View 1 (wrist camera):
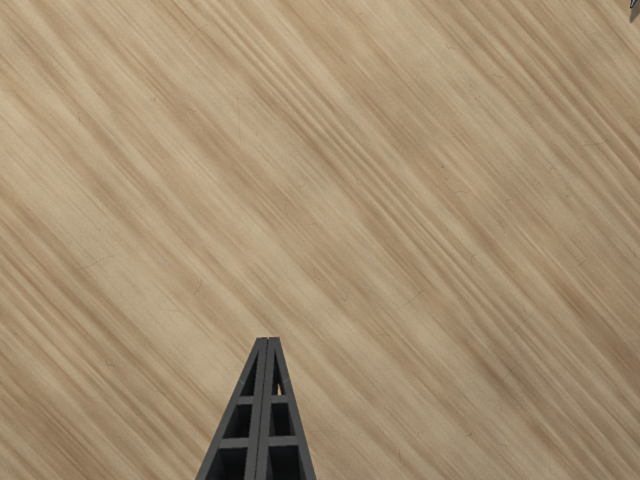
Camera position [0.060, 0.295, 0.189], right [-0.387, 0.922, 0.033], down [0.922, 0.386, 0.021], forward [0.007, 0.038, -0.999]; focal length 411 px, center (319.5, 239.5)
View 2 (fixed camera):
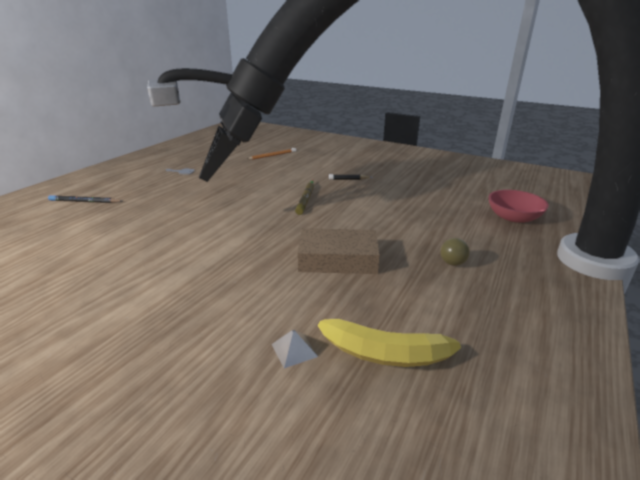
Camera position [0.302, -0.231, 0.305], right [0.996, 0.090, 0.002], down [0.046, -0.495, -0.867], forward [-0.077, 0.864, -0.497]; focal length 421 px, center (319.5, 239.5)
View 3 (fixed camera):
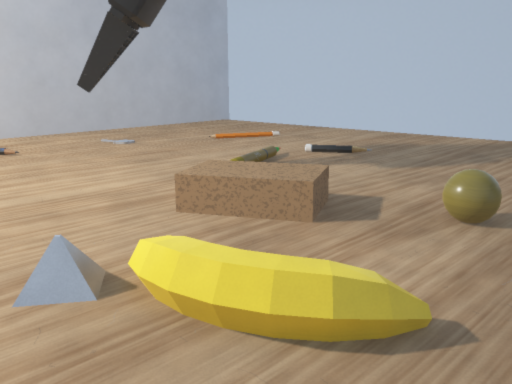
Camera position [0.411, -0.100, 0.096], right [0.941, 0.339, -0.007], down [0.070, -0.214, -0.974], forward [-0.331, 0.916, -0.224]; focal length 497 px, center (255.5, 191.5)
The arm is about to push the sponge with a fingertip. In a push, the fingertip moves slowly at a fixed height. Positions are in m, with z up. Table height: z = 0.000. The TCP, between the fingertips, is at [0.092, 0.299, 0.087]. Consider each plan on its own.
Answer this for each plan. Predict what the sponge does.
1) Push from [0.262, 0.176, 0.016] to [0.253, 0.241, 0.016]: It slides, and turns clockwise by about 25° (seen from above).
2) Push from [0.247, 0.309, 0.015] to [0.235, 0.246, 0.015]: It slides, and turns counterclockwise by about 30° (seen from above).
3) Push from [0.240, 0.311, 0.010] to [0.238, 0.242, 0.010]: It slides, and turns counterclockwise by about 30° (seen from above).
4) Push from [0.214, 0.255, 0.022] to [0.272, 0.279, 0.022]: It slides, and turns clockwise by about 35° (seen from above).
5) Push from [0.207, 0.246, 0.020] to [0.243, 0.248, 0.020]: It slides along with almost no turn.
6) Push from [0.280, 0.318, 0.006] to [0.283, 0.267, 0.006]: It slides along with almost no turn.
